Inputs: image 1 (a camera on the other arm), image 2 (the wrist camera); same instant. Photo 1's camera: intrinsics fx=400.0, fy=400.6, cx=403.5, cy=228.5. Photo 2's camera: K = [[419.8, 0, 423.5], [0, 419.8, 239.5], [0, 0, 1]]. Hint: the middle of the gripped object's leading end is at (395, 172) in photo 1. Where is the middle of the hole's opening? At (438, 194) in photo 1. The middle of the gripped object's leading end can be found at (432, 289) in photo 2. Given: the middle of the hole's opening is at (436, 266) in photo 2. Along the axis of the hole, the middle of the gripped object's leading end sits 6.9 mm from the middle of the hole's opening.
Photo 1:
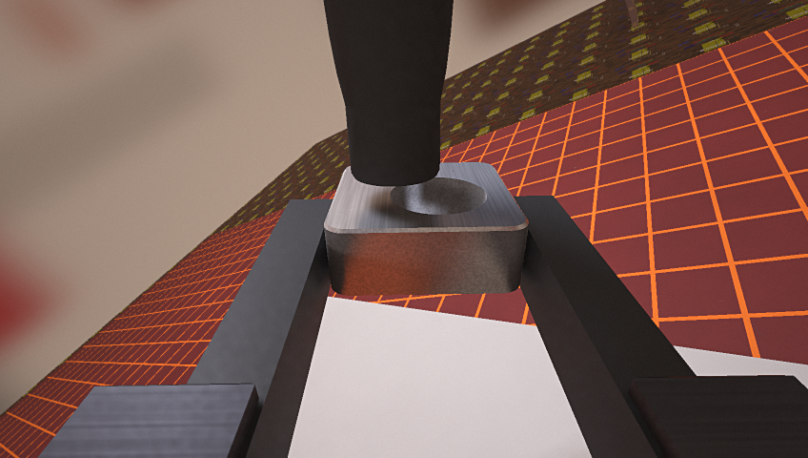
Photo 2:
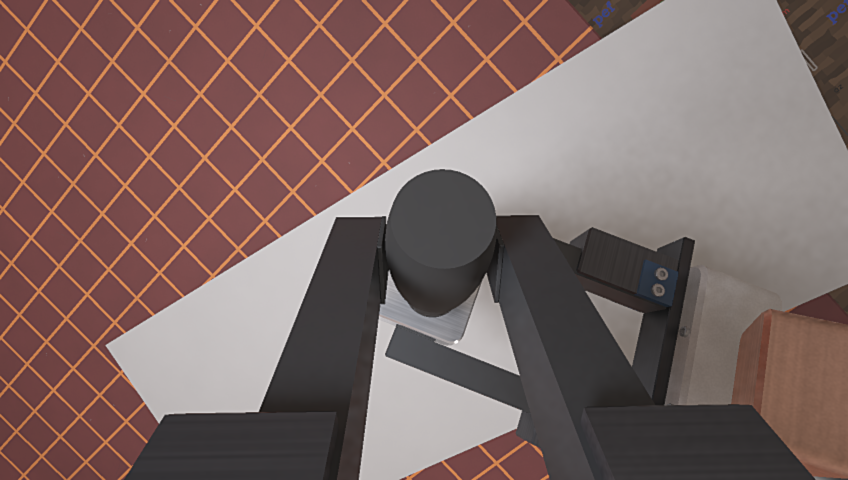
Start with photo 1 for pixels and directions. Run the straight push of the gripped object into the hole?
No. Swing the gripped object's back end 2° toward the viewer, pivoting on its tip. Shift the gripped object 1.15 cm to the right and 0.21 cm away from the viewer. Then slide it straight in.
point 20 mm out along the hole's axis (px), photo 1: (440, 120)
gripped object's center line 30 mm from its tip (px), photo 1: (390, 48)
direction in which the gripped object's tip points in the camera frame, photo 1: [0.03, 0.90, 0.43]
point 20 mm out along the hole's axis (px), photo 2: (440, 255)
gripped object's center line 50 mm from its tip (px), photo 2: (436, 260)
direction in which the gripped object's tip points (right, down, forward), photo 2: [-0.01, 0.29, 0.96]
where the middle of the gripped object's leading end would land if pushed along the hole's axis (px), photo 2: (431, 292)
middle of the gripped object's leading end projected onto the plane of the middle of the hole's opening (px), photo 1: (396, 197)
